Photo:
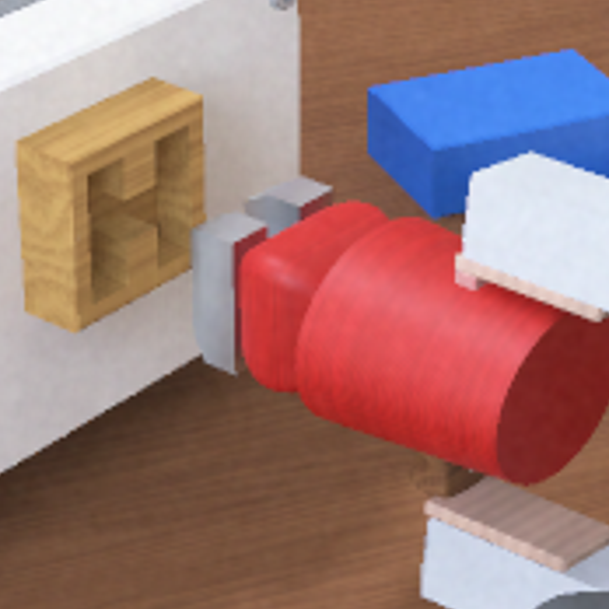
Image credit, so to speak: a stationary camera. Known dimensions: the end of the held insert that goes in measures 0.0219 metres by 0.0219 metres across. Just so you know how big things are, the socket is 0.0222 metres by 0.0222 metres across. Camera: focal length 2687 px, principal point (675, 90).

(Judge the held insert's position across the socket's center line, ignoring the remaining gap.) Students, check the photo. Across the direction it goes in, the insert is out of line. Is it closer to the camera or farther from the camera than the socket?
Closer
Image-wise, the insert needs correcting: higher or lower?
Higher
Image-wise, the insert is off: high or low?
Low
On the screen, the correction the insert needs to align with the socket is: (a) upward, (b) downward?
(a) upward
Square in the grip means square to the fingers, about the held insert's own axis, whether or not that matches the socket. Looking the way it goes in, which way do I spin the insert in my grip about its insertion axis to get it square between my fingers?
Clockwise
